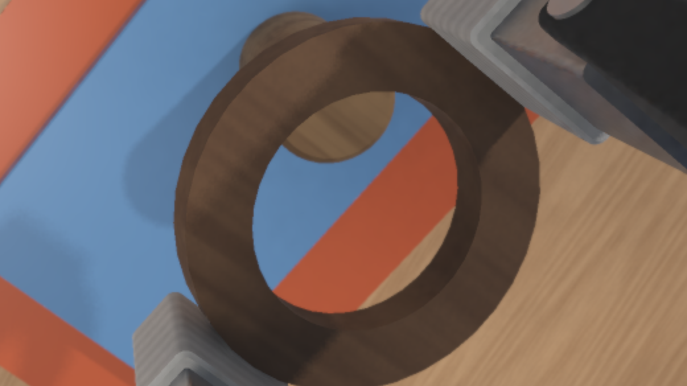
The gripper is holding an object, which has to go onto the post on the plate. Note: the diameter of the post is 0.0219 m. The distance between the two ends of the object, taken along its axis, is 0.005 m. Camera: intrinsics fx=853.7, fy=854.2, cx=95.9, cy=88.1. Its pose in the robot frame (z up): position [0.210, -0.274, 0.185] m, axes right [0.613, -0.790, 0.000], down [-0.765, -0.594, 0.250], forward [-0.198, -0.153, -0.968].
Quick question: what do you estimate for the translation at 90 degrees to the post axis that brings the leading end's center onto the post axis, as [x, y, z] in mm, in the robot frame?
[6.0, -6.5, 0.0]
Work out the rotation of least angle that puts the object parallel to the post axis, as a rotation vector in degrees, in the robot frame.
[-7, -10, 0]
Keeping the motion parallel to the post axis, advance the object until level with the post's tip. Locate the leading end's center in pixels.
(280, 109)
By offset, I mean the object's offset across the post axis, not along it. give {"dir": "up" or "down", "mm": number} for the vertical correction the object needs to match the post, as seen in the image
{"dir": "up", "mm": 0.8}
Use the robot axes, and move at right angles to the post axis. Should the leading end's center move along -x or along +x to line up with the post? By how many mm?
6.0 mm +x
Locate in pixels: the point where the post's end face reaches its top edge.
(336, 49)
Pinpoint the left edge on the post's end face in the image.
(276, 104)
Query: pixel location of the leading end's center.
(350, 201)
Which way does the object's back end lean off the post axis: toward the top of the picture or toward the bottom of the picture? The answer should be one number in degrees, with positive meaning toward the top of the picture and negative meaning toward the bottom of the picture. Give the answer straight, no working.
+3
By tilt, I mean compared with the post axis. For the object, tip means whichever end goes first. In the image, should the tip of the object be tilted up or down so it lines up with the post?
up
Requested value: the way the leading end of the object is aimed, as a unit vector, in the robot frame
[-0.17, 0.13, -0.98]
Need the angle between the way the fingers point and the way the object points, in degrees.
12
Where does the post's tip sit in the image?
(332, 104)
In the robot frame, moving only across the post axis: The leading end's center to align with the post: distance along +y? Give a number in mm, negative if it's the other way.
-6.5
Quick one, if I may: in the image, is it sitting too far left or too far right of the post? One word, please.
left
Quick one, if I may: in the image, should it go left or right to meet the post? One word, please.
right
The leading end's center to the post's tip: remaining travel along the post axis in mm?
41.2 mm
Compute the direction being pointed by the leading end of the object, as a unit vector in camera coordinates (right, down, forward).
[-0.21, -0.19, 0.96]
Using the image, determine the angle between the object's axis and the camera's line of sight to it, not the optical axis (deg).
34
